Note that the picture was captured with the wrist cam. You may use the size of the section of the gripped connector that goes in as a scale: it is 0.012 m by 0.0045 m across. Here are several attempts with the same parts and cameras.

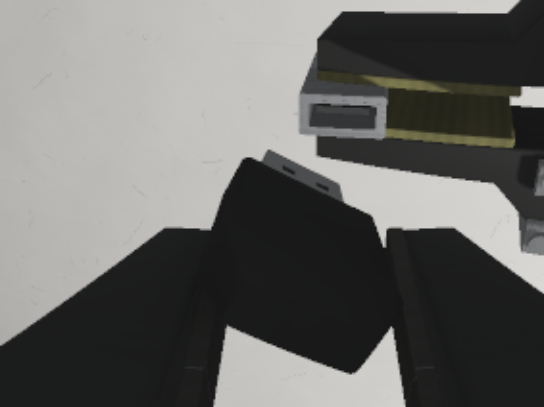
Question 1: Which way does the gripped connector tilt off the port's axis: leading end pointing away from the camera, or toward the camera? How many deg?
away, 15°
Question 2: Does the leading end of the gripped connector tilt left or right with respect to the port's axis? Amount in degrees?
left, 7°
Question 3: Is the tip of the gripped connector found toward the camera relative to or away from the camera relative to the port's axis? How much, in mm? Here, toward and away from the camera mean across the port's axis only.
away, 1.1 mm
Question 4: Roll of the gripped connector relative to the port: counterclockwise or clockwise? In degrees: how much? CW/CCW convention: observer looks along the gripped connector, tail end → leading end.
clockwise, 27°

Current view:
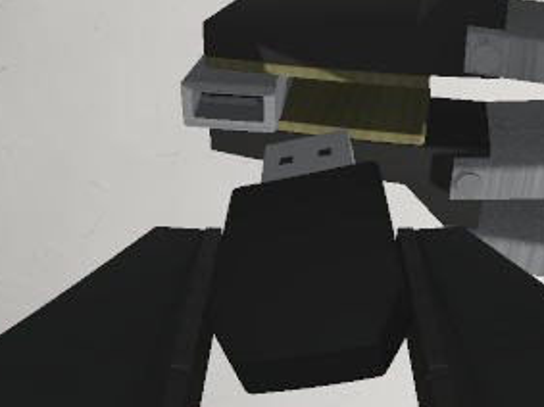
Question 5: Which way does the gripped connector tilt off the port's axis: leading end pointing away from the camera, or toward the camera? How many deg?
away, 2°
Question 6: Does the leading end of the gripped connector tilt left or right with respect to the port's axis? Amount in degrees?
left, 5°
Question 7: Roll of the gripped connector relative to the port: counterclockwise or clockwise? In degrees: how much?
counterclockwise, 14°

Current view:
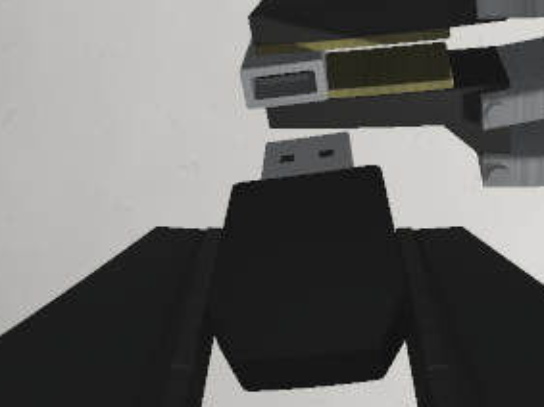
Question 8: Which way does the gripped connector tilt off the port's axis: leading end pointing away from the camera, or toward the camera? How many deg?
away, 1°
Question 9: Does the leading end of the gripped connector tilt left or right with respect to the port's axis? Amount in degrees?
left, 1°
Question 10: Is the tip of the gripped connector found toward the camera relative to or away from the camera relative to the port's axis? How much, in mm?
toward, 2.5 mm
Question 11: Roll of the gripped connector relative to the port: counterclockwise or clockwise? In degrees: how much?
counterclockwise, 1°

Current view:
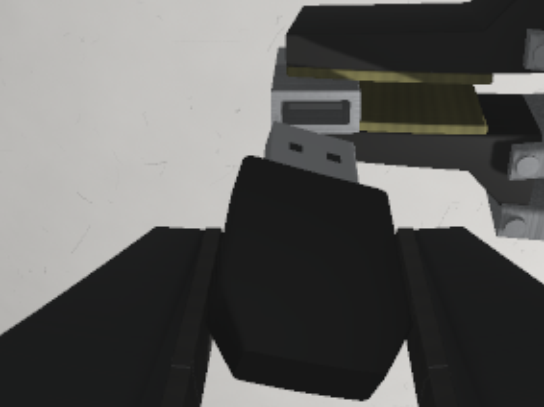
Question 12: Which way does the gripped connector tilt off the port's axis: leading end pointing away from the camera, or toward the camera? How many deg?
toward, 3°
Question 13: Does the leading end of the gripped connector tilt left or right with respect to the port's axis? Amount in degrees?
0°
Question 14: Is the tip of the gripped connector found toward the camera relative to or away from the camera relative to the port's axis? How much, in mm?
toward, 4.6 mm
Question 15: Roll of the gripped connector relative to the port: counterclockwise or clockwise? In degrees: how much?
clockwise, 18°

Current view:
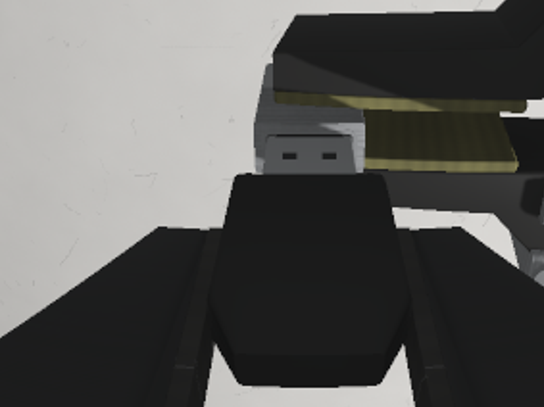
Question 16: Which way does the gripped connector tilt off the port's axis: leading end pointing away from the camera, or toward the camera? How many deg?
0°
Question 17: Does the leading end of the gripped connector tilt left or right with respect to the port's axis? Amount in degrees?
0°
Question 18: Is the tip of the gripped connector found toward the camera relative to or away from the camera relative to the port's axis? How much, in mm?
0.0 mm
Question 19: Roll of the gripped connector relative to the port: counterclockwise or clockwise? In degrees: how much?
0°

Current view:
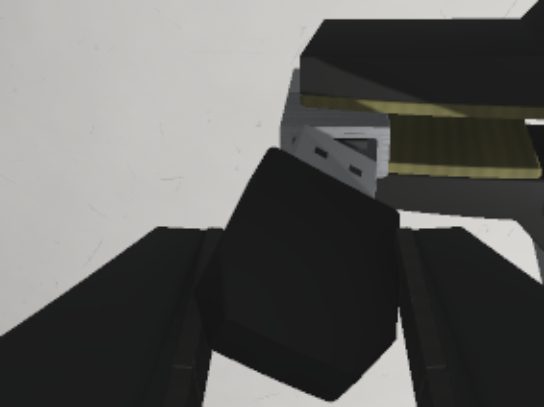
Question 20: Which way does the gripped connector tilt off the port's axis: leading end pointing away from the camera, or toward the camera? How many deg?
away, 1°
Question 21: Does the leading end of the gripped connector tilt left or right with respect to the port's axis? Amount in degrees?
right, 5°
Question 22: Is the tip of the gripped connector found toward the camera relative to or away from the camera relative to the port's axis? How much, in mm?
0.0 mm
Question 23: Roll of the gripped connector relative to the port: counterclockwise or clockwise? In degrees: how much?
clockwise, 28°

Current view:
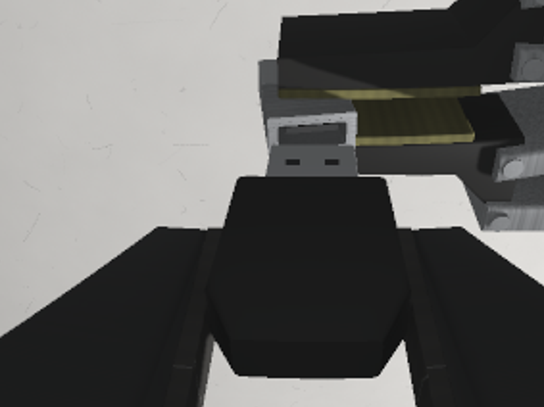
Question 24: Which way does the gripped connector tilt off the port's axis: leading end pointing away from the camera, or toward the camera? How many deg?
away, 11°
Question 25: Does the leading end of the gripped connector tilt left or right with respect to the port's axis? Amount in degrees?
right, 7°
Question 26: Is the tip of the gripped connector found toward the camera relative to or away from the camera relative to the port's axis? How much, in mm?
toward, 7.8 mm
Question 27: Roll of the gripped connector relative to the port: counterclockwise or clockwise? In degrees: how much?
0°

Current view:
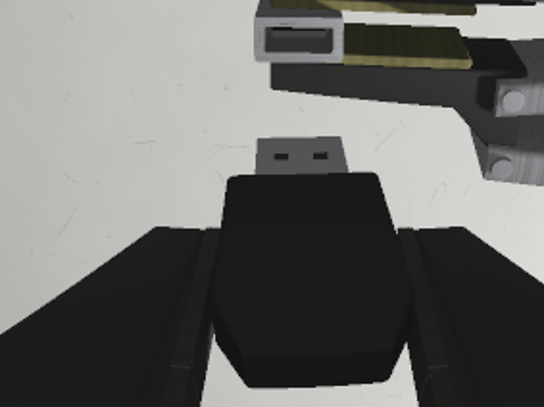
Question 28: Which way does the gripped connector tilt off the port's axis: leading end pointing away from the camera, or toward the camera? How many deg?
0°
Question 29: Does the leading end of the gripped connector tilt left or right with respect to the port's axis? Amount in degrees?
left, 2°
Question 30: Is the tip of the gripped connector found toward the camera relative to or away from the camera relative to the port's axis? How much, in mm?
away, 8.8 mm
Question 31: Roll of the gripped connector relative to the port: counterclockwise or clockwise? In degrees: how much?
counterclockwise, 1°
